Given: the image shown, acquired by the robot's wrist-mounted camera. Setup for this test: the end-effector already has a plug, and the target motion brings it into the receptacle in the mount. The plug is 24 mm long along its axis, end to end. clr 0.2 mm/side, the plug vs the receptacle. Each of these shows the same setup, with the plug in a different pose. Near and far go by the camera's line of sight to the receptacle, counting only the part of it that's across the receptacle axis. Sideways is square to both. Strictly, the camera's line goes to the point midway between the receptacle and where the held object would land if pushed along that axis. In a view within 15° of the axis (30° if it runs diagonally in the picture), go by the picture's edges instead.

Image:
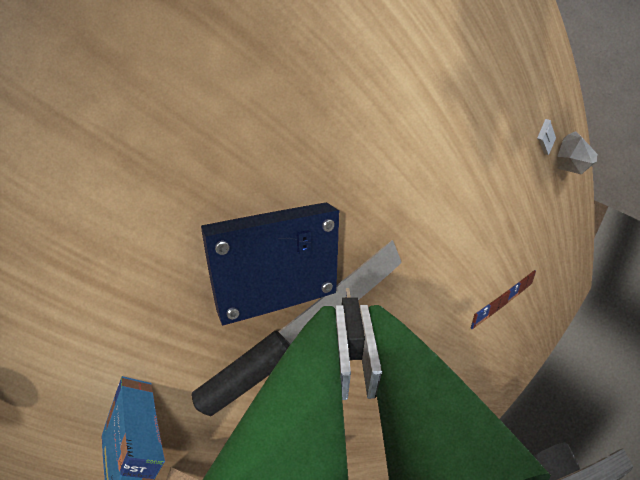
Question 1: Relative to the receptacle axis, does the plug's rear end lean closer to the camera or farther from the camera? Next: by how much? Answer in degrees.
17.8 degrees closer
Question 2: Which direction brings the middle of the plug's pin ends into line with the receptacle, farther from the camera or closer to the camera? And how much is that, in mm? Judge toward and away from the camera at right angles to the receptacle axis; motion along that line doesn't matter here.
2.0 mm farther
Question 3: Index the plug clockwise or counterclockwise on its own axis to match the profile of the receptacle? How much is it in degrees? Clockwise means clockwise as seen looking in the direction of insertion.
0.0 degrees
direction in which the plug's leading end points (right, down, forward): [0.00, -0.44, 0.90]

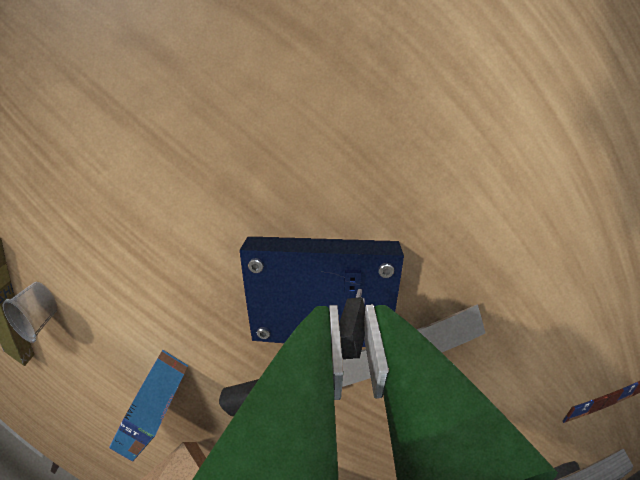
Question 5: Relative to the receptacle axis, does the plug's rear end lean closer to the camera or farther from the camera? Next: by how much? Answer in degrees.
2.4 degrees closer
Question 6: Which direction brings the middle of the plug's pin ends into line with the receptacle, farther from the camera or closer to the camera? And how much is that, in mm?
1.8 mm farther
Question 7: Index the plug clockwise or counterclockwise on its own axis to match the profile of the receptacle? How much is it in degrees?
18.4 degrees clockwise
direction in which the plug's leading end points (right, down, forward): [0.26, -0.40, 0.88]

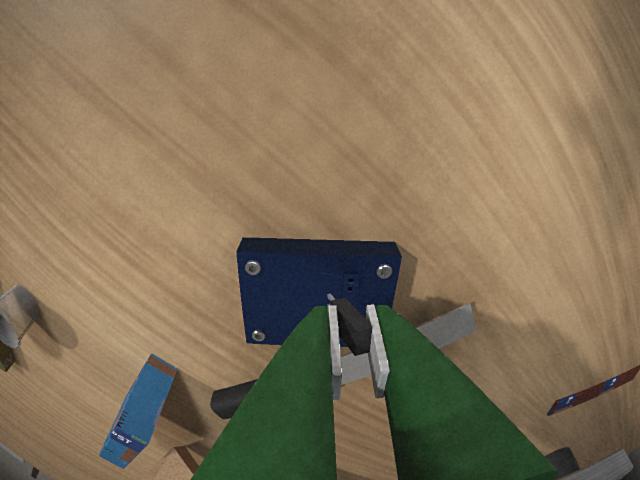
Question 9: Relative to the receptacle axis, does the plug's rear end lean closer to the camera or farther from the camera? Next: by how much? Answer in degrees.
7.1 degrees closer
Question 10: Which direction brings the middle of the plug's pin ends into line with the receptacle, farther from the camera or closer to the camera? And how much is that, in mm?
2.0 mm farther
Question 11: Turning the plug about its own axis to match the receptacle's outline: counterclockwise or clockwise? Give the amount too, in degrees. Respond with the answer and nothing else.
1.9 degrees clockwise
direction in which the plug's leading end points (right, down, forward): [-0.32, -0.27, 0.91]

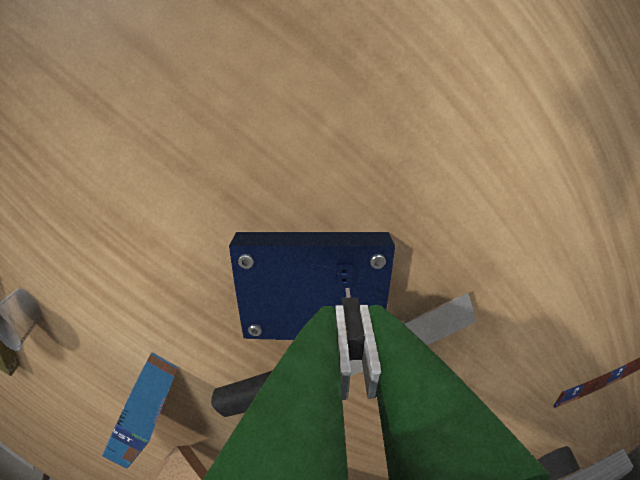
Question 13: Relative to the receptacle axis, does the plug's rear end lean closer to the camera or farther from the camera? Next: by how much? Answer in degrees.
0.0 degrees
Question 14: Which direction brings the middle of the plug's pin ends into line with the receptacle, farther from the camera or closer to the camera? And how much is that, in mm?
0.0 mm
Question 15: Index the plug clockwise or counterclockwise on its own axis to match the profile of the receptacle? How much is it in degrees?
0.0 degrees
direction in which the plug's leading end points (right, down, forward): [0.00, -0.44, 0.90]

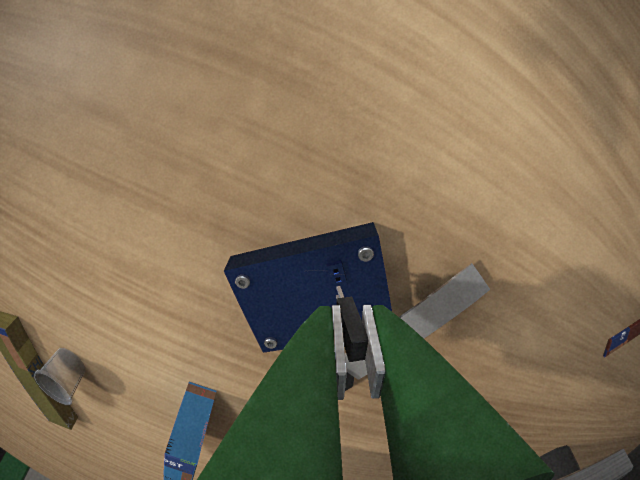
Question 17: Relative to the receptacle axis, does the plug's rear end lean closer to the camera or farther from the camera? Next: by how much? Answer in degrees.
5.4 degrees farther
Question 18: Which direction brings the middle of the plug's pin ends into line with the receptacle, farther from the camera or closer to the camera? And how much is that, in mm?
1.6 mm farther
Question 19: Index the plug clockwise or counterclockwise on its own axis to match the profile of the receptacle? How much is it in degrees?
14.8 degrees counterclockwise
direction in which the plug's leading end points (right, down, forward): [-0.16, -0.50, 0.85]

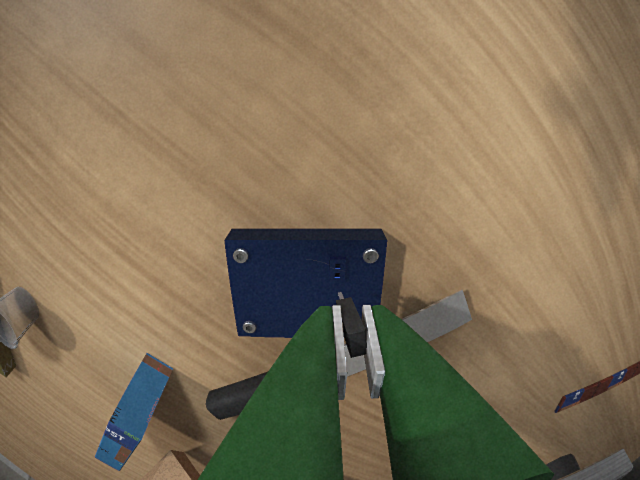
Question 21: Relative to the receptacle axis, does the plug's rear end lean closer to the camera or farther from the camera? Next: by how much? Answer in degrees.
4.1 degrees closer
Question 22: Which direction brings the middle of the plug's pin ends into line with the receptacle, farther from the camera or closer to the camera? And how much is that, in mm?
3.2 mm closer
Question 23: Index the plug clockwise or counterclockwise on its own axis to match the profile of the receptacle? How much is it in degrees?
9.2 degrees clockwise
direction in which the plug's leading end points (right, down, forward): [-0.11, -0.31, 0.95]

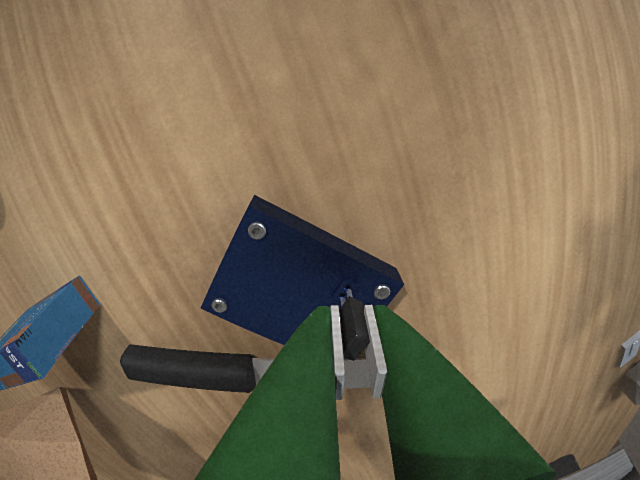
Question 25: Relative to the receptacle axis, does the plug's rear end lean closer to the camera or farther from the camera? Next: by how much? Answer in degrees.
0.1 degrees farther
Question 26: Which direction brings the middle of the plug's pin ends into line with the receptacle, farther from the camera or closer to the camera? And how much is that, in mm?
0.0 mm
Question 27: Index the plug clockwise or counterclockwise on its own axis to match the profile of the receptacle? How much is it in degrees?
0.0 degrees
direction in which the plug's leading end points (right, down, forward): [-0.02, -0.41, 0.91]

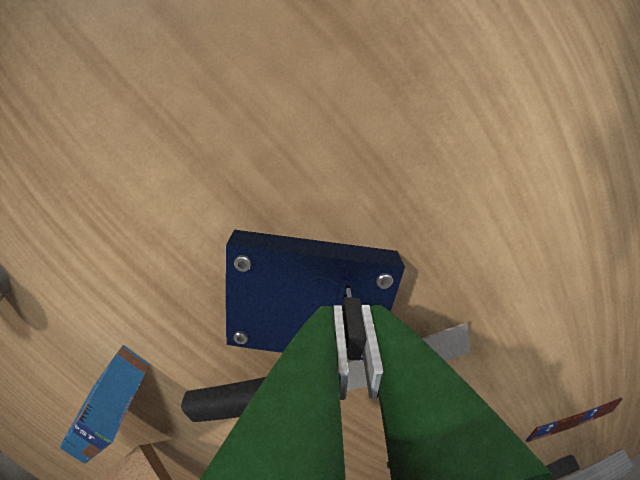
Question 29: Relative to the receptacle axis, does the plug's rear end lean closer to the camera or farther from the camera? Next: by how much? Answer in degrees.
0.2 degrees farther
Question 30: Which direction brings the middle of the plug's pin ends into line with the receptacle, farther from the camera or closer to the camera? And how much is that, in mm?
0.1 mm closer
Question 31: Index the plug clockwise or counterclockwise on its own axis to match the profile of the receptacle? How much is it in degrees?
0.0 degrees
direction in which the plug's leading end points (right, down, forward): [0.00, -0.43, 0.90]
